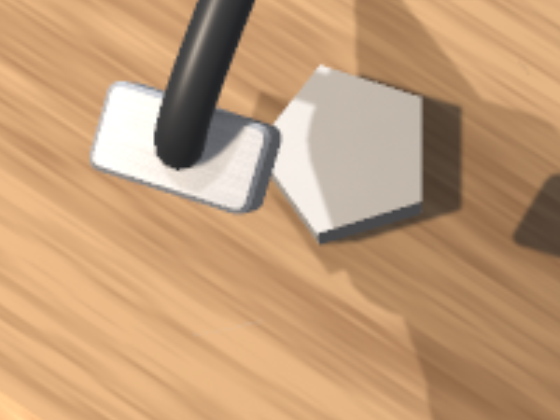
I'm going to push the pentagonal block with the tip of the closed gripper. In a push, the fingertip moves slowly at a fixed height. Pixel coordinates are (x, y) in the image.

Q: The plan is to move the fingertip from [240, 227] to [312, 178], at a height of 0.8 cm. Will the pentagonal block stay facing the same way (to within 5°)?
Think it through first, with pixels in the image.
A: In the image, it goes mostly right.
The center of mass is at [347, 155].
The push's line passes through the center of mass.
Pushing right, through the center of mass, slides it with almost no turn.
Answer: Yes.
